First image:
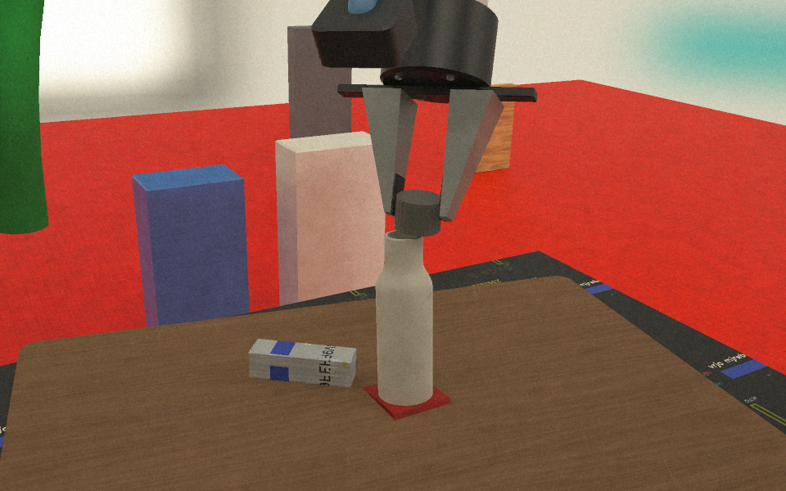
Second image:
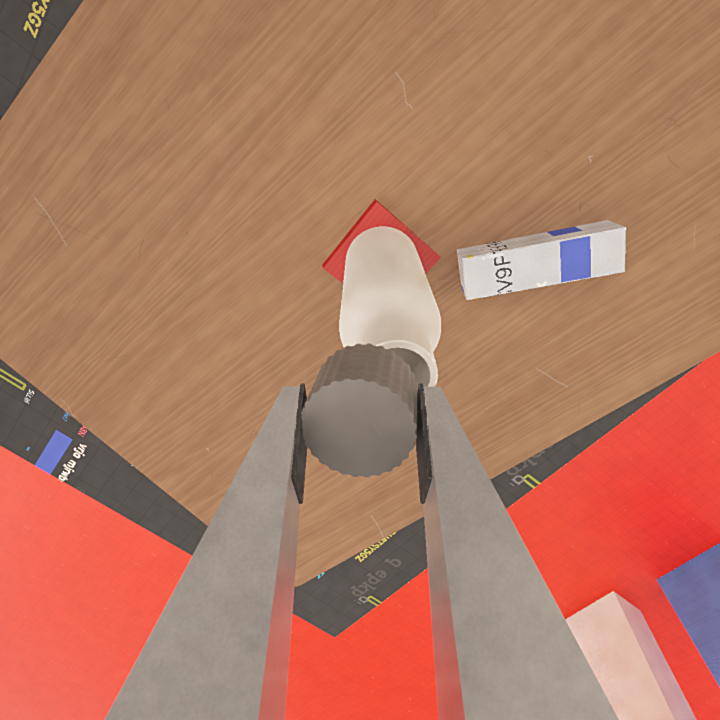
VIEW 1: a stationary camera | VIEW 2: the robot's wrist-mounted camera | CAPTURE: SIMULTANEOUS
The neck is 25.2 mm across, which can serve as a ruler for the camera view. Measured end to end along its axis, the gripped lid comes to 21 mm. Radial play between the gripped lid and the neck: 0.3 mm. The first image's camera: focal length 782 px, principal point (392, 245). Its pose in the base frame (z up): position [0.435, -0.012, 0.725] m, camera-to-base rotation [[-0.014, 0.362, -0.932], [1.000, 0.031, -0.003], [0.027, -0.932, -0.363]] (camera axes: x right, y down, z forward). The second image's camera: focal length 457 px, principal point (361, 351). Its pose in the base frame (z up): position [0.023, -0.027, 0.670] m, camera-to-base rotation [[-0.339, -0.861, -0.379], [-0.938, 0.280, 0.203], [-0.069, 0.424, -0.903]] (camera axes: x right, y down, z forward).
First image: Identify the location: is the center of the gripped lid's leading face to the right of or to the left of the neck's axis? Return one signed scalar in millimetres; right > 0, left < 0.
+8.9

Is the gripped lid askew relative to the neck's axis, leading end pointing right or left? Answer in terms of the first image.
Left

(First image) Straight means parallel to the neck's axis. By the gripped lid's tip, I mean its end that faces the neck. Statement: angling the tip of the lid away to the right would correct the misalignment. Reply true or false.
true

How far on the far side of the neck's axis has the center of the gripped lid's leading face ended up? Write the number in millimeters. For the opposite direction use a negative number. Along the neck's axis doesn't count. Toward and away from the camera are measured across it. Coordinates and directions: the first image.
-2.1

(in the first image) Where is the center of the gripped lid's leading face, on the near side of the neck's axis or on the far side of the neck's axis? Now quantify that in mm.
Near side, 2.1 mm

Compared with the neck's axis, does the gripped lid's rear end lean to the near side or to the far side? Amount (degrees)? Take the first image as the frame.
Near side, 6 degrees

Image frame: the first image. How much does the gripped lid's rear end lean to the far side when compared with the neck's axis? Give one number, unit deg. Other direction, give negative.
-6
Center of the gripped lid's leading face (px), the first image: (417, 228)
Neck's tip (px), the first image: (403, 234)
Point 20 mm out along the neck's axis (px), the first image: (402, 204)
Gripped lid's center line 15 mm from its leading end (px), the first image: (419, 206)
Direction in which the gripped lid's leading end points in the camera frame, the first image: [-0.07, 0.92, 0.38]
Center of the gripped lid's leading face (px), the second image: (366, 389)
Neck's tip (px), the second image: (396, 377)
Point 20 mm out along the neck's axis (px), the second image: (401, 417)
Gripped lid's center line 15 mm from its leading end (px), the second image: (360, 417)
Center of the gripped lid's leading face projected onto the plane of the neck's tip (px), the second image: (366, 380)
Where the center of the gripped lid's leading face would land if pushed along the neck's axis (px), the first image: (417, 235)
